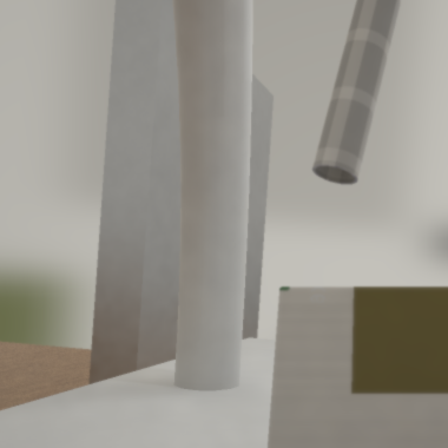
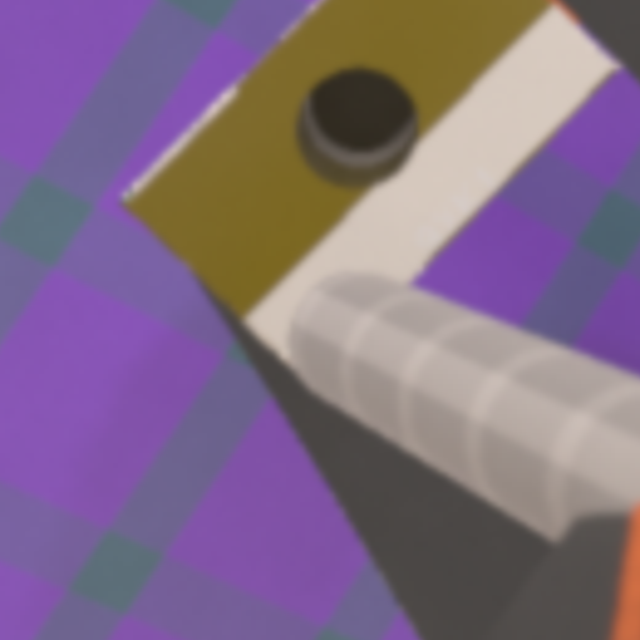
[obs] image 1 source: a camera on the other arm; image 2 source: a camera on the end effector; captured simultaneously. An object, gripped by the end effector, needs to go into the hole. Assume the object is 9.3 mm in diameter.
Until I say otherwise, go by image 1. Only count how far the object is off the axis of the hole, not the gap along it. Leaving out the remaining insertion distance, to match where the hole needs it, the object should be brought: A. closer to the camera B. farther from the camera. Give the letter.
B
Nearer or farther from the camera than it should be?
nearer
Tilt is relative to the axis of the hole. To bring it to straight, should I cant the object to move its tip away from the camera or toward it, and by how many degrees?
Tip toward the camera, 11.0°
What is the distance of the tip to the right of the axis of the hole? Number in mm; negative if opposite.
-9.3
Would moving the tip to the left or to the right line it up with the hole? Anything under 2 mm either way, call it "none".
right
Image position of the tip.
[334, 174]
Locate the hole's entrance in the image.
[379, 308]
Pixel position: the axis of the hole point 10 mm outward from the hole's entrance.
[379, 261]
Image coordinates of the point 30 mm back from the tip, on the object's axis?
[368, 43]
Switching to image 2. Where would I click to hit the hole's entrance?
[357, 128]
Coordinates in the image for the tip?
[353, 335]
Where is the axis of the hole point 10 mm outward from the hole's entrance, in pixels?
[355, 139]
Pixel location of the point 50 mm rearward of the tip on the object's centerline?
[603, 461]
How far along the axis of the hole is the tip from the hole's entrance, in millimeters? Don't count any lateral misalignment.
24.9 mm
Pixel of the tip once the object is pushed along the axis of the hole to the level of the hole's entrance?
[359, 281]
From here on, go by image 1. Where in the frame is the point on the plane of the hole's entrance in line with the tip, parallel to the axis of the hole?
[330, 291]
